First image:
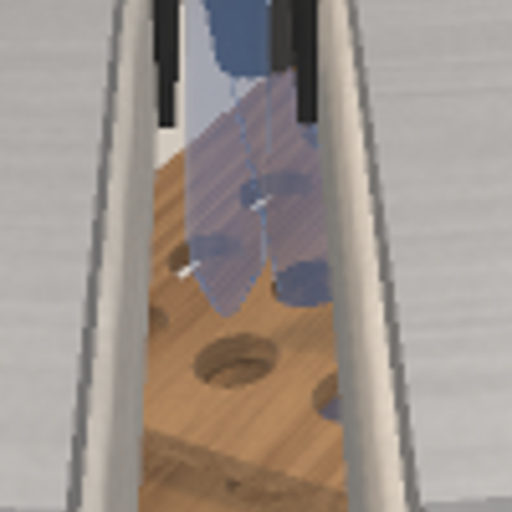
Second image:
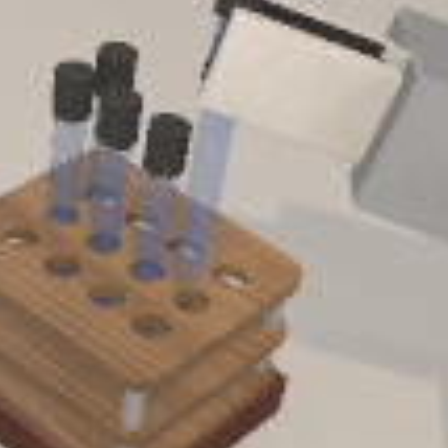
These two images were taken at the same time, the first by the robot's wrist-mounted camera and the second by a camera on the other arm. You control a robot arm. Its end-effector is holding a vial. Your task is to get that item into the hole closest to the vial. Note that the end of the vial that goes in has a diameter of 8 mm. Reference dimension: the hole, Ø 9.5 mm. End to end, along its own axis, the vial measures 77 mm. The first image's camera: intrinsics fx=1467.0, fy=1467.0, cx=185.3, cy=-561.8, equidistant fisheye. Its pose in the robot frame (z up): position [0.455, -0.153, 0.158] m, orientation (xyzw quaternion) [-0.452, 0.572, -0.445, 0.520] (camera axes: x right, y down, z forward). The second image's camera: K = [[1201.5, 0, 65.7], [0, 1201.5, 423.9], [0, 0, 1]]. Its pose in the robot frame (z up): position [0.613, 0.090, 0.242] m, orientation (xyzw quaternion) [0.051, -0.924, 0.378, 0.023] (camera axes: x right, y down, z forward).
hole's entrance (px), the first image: (236, 360)
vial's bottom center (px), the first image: (226, 312)
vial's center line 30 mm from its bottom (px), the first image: (228, 79)
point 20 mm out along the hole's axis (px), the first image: (200, 217)
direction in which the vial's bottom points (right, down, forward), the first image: [0.00, 1.00, 0.07]
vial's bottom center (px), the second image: (185, 283)
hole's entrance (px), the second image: (191, 300)
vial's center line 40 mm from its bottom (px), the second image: (215, 128)
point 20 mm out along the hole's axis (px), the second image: (204, 236)
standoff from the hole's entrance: 5 mm
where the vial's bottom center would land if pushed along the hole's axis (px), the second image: (182, 299)
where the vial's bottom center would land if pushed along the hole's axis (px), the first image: (235, 347)

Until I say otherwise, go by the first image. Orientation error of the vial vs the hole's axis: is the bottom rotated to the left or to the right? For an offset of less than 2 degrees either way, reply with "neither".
left

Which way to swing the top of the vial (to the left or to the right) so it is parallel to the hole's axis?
left

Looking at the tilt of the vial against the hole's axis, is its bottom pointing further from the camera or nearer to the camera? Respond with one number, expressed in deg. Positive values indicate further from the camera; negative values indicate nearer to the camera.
2

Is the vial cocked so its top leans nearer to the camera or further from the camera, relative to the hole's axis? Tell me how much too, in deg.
nearer, 2 degrees

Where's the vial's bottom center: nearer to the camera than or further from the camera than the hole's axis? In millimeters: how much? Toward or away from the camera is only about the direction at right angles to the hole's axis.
further, 2 mm

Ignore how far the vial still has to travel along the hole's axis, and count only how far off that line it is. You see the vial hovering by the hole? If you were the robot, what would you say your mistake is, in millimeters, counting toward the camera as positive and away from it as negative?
-2 mm

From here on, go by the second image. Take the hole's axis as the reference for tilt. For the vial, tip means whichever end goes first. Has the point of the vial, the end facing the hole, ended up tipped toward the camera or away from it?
Toward the camera

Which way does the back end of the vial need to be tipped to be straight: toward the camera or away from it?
The back end needs to be tipped toward the camera.
